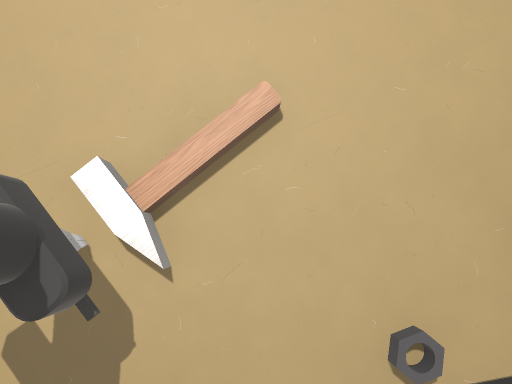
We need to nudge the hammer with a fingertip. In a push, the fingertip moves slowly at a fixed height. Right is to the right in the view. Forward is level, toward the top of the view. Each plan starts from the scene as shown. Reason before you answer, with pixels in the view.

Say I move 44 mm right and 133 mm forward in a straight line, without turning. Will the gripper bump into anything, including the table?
Path of the gripper's tip: [83, 241] to [137, 102]
Height above the table: 5 mm to 5 mm
After 36 mm, a finger hits the hammer at [88, 200].
Answer: Yes.

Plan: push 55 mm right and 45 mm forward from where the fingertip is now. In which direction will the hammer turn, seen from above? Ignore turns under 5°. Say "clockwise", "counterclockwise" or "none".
Center of mass: [128, 202]
Path: [83, 241] to [144, 193]
The line of the push goes through the center of mass.
That leaves almost no lever to turn it.
Answer: none

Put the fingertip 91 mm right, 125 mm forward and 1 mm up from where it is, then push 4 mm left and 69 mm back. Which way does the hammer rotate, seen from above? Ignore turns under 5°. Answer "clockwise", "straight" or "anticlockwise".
Center of mass: [128, 202]
Path: [185, 109] to [179, 181]
Looking along the push, its line passes 42 mm left of the center of mass.
Pushing on the left turns it clockwise.
Answer: clockwise
